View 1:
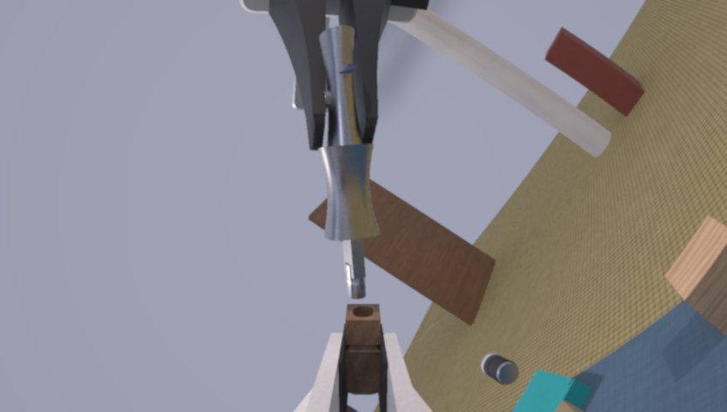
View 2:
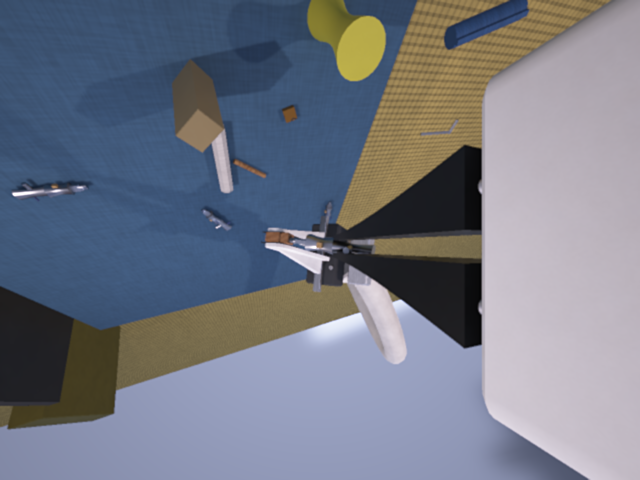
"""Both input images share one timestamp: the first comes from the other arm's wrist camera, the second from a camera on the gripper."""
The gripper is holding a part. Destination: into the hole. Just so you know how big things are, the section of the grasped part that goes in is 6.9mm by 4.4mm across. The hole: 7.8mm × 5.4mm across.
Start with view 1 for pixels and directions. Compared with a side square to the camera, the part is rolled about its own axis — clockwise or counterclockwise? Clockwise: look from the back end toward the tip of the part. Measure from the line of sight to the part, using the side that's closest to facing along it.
counterclockwise

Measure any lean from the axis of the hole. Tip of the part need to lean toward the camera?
No

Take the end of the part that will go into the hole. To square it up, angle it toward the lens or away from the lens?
Away from the lens

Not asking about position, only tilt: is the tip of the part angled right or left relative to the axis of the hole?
right

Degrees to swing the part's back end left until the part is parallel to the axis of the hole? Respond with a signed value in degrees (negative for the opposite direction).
-4.3

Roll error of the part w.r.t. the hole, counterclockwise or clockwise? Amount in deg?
counterclockwise, 16.9°

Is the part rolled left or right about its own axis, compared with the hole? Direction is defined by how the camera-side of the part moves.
right

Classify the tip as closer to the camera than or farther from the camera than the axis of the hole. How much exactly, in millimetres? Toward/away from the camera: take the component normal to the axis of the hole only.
farther, 4.5 mm

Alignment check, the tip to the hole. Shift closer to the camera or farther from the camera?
closer

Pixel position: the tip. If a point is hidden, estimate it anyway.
[356, 295]

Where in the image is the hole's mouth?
[363, 311]

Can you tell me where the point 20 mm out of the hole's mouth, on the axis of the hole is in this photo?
[363, 237]

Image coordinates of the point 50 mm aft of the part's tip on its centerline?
[341, 109]

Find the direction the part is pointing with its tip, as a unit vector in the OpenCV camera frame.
[0.08, 0.99, 0.10]

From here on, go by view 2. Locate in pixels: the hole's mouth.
[290, 238]

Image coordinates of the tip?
[291, 239]

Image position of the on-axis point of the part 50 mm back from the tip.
[347, 247]

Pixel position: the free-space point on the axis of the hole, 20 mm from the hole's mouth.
[311, 239]

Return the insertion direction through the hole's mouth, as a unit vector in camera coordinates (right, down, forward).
[-0.94, -0.06, 0.35]

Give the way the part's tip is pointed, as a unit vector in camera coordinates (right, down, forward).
[-0.92, -0.13, 0.38]

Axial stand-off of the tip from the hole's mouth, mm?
3.0 mm

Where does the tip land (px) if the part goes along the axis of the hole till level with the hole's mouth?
[288, 239]

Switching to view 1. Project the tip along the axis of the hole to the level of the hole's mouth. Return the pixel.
[356, 305]

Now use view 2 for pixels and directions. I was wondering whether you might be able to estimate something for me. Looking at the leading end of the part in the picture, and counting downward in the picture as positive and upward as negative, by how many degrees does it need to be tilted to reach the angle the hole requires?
+4.0°

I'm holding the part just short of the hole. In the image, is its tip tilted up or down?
Up
